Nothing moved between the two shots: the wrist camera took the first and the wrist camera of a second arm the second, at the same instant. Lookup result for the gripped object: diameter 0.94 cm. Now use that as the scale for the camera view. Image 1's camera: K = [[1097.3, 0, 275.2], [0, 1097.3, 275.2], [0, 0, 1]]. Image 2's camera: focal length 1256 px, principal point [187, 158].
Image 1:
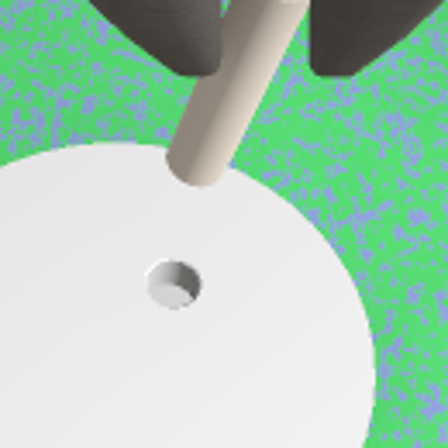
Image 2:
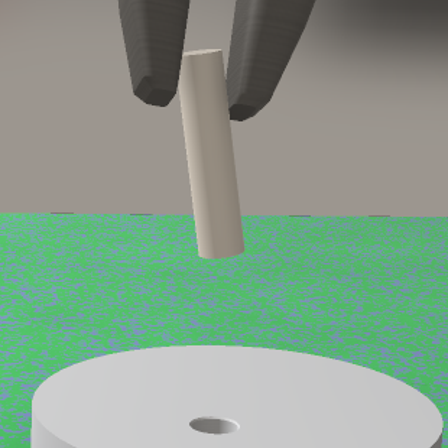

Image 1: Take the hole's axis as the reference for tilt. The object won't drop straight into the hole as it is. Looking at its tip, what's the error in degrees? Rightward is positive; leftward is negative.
-9°
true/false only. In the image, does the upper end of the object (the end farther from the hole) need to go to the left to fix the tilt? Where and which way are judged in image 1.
true
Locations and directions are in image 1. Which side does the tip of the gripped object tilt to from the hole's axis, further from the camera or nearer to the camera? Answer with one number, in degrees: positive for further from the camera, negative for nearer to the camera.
-2
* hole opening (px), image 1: [173, 282]
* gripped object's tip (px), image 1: [195, 161]
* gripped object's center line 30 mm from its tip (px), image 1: [255, 32]
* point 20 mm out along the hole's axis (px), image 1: [183, 223]
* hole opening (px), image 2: [214, 425]
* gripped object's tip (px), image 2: [221, 252]
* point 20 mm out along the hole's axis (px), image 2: [218, 331]
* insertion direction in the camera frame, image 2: [-0.04, 0.99, 0.13]
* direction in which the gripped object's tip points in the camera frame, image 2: [0.12, 0.98, 0.17]
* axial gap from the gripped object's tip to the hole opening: 36.7 mm
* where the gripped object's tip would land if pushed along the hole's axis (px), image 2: [214, 426]
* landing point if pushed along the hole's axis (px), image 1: [174, 279]
